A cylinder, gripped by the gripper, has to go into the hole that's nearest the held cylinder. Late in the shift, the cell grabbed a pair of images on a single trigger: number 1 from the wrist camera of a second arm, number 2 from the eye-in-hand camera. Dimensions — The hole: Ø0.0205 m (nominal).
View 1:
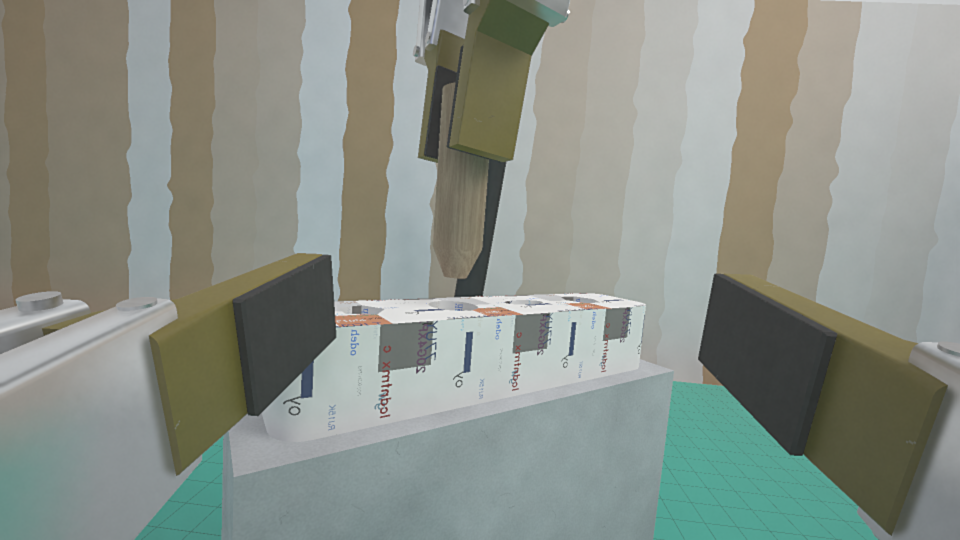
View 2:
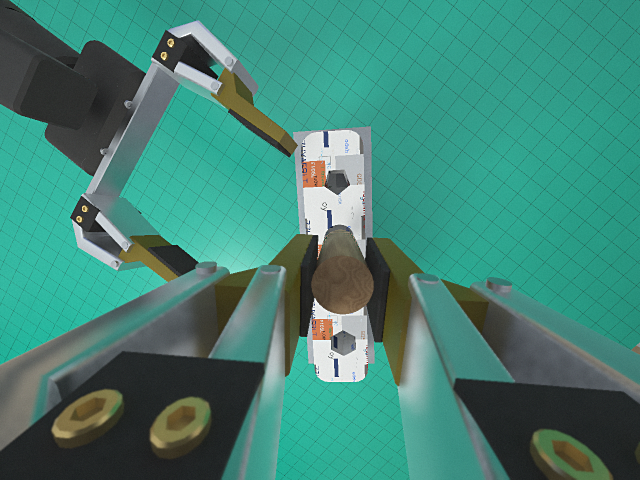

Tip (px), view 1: (455, 276)
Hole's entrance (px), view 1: (453, 305)
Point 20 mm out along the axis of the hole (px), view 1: (456, 257)
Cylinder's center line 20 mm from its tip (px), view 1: (458, 227)
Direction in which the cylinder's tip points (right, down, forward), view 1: [-0.08, 0.99, 0.09]
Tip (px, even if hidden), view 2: (339, 243)
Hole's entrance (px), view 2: (339, 239)
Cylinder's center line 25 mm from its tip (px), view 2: (340, 252)
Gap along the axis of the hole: 11.8 mm
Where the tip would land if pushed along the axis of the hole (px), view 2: (339, 239)
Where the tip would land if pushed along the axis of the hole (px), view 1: (453, 305)
